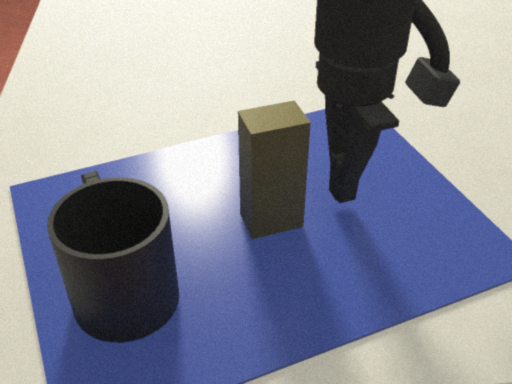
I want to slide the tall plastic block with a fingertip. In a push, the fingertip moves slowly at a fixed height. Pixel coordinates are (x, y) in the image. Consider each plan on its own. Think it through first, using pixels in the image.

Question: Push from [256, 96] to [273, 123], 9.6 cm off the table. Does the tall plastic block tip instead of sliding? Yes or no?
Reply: Center of mass: [272, 172]
The push is 9.6 cm up, and the edge of the base is 1.5 cm past the center of mass.
Tipping takes table friction over about 0.2, and most tables have more.
Answer: Yes

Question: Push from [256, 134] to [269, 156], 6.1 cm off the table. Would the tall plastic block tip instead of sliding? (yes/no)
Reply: Center of mass: [272, 172]
The push is 6.1 cm up, and the edge of the base is 1.5 cm past the center of mass.
Tipping takes table friction over about 0.2, and most tables have more.
Answer: yes
